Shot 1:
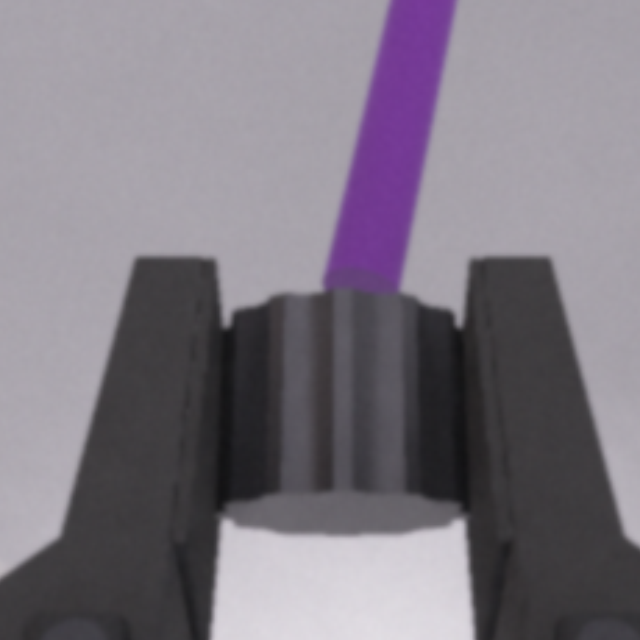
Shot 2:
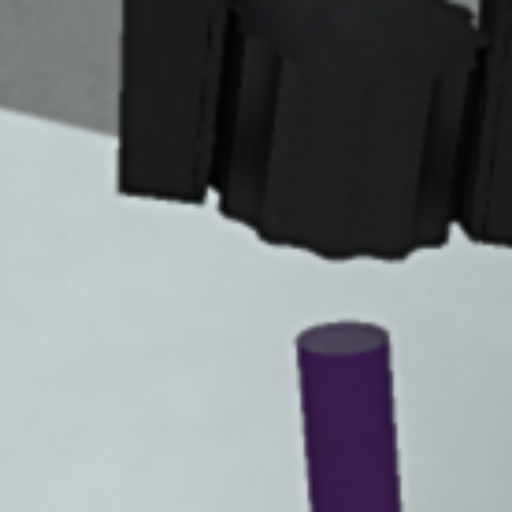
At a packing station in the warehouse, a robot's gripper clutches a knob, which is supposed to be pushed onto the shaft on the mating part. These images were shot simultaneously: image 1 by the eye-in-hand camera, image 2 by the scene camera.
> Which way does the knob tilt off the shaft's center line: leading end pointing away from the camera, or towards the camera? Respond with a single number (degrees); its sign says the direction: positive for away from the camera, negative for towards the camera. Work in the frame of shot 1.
-9
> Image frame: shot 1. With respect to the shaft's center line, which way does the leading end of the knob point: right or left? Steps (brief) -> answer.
Leading end at (343, 330)
10 mm back along its center line: (342, 433)
If it were straight, that would be at (321, 425)
The difference has a component of 22.5 px right
At about 10.96 px/mm, that's 22.5 / 10.96 = 2.1 mm
Its rear end leans asin(2.1 / 10) = 12° that way, so its leading end points left
So: left
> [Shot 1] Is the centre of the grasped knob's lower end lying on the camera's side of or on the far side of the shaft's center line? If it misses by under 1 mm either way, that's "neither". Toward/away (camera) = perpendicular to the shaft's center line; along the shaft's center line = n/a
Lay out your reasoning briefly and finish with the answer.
Shot 1: leading end at (343, 330), shaft at (360, 289)
Shot 2: leading end at (334, 199), shaft at (342, 337)
Let g be the gap along the axis, d the offset away from shot 1's camera, and s the offset to the right in shot 1
s ≈ -0.8 mm
In shot 1 it looks 4.2 mm out along the axis: 0.86 g + 0.5 d = 4.2
In shot 2 it looks 12.3 mm out along the axis: 0.94 g - 0.35 d - 0.04 s = 12.3
Solving: g = 9.9 mm, d = -8.6 mm
So: camera's side
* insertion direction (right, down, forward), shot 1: [0.19, -0.84, 0.51]
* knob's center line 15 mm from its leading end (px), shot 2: (355, 47)
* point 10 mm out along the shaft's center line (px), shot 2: (334, 230)
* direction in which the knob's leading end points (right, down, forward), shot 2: [-0.22, 0.79, 0.57]
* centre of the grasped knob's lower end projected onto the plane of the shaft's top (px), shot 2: (342, 304)
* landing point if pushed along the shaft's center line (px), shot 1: (362, 244)
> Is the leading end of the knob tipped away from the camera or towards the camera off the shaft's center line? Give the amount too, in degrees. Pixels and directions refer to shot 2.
away, 10 degrees
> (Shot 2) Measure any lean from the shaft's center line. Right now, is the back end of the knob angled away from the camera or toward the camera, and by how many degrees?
Toward the camera, 10 degrees
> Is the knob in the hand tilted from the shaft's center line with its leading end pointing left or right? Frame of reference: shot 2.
left
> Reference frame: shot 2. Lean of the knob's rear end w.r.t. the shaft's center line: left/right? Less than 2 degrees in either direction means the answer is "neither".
right
